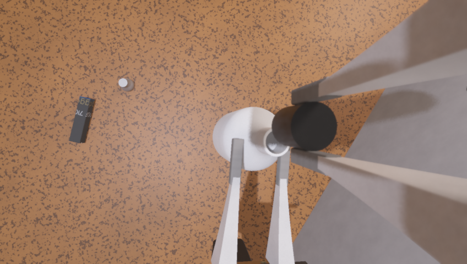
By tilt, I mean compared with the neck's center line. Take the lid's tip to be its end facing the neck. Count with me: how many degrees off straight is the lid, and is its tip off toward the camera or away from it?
4 degrees, away from the camera.
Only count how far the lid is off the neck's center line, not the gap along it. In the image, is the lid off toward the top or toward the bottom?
Top
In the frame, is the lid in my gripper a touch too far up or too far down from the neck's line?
up
